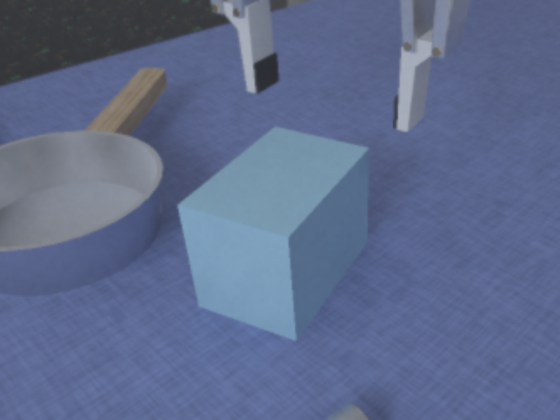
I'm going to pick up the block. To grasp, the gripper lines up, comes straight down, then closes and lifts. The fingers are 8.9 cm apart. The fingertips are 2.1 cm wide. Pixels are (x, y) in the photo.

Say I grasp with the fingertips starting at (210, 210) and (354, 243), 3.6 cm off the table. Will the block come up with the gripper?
Yes
